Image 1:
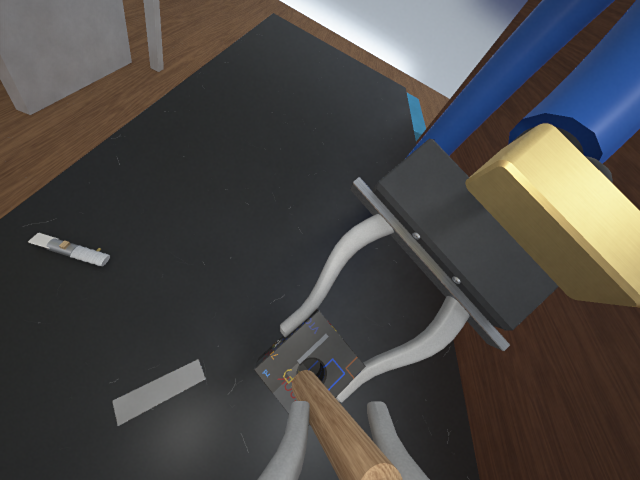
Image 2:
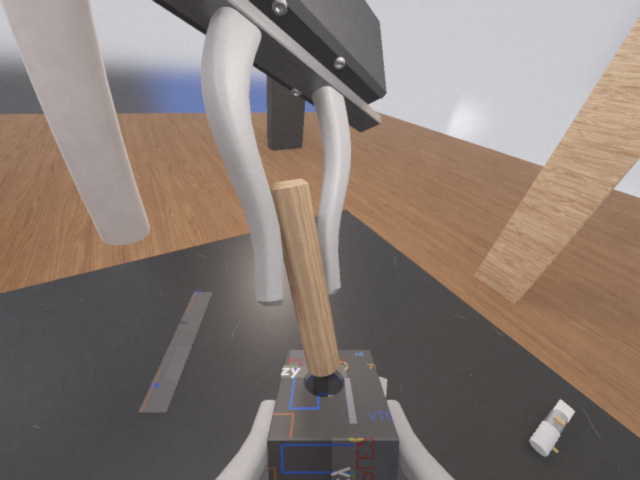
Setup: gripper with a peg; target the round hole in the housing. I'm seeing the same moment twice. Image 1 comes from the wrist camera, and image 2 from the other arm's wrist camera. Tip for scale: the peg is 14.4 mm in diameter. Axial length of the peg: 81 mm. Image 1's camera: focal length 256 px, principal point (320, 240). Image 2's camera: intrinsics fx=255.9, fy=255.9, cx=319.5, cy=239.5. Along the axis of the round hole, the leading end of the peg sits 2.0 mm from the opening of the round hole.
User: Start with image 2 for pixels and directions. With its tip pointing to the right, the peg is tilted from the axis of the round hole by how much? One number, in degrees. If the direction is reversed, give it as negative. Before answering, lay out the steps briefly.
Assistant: Tip at (324, 367)
50 mm back along its center line: (303, 261)
If it were straight, that would be at (324, 256)
The difference has a component of 20.6 px to the left
At about 2.52 px/mm, that's 20.6 / 2.52 = 8.2 mm
Its back end leans asin(8.2 / 50) = 9° that way, so its tip points to the right
Answer: 9

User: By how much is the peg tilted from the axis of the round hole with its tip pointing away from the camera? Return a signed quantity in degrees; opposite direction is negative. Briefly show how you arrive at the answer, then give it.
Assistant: If it were straight, the peg would be seen about 54° from end-on
It's seen about 48° from end-on
Its back end leans 54 - 48 = 6° nearer to the camera, so its tip points further from the camera
Answer: 6

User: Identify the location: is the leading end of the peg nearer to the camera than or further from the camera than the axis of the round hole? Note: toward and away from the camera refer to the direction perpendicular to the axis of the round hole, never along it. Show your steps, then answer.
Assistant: Image 2: tip at (324, 367), round hole at (324, 381)
Image 1: tip at (303, 382), round hole at (311, 373)
Let g be the gap along the axis, d the offset away from image 2's camera, and s the offset to the right in image 2
s ≈ -0.1 mm
In image 2 it looks 5.3 mm out along the axis: 0.78 g + 0.63 d = 5.3
In image 1 it looks -5.6 mm across the axis (right is positive): -0.95 d - 0.31 s = -5.6
Solving: g = 2.0 mm, d = 5.9 mm
Answer: Further
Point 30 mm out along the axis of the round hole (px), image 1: (318, 392)
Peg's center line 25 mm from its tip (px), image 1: (317, 403)
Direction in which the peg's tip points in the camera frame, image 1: [-0.31, 0.15, 0.94]
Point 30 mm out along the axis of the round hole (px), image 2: (324, 313)
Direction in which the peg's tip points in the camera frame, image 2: [0.17, 0.95, 0.27]
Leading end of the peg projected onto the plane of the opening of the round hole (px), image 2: (324, 371)
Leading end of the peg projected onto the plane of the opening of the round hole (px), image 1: (303, 381)

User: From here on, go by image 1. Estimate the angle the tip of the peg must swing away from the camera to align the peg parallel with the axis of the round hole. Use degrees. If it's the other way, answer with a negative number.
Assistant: 7

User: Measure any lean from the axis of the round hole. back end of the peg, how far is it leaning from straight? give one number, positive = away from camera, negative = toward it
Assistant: +7°
